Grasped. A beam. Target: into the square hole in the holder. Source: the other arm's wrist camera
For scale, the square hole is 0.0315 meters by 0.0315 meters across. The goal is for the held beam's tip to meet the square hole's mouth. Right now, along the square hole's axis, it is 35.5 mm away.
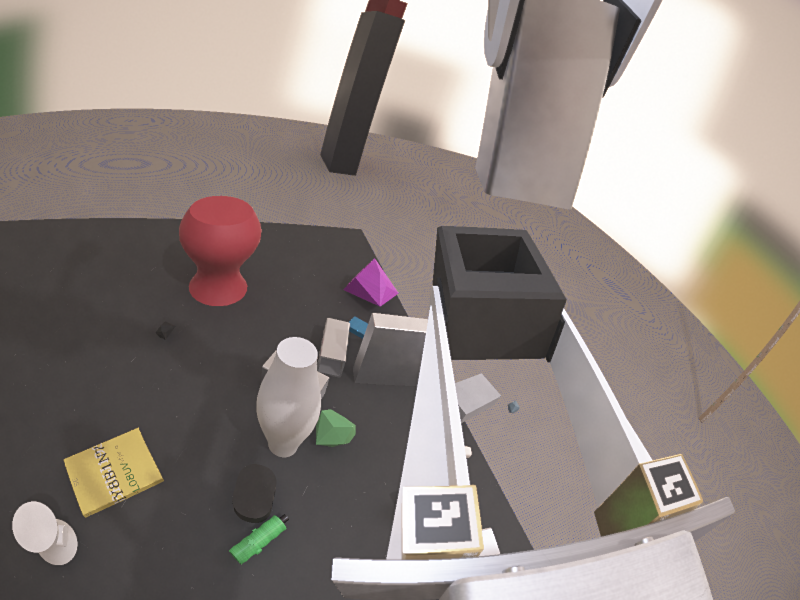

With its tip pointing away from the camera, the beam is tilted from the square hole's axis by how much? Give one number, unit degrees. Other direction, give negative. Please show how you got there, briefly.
If it were straight, the beam would be seen about 72° from end-on
It's seen about 73° from end-on
Its rear end leans 73 - 72 = 1° further from the camera, so its tip points nearer to the camera
Answer: -1

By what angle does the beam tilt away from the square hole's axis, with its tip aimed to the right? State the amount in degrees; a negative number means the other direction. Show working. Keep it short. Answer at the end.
Tip at (521, 185)
50 mm back along its center line: (550, 45)
If it were straight, that would be at (540, 42)
The difference has a component of 10.2 px to the right
At about 3.2 px/mm, that's 10.2 / 3.2 = 3.2 mm
Its rear end leans asin(3.2 / 50) = 4° that way, so its tip points to the left
Answer: -4

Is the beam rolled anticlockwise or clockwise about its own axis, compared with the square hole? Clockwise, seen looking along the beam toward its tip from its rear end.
clockwise

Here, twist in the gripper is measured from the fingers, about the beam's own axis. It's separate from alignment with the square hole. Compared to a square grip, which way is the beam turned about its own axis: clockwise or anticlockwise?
clockwise

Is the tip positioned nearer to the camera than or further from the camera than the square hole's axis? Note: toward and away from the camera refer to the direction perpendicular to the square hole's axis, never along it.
nearer

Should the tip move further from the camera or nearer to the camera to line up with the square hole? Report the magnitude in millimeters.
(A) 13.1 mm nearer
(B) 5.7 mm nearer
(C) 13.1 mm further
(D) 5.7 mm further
C

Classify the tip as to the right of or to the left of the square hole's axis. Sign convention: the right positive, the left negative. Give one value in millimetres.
4.6
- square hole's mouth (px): (496, 252)
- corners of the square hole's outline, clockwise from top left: (455, 233), (521, 236), (542, 274), (466, 271)
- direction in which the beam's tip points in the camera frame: [-0.09, 0.78, 0.62]
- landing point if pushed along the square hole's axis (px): (504, 270)
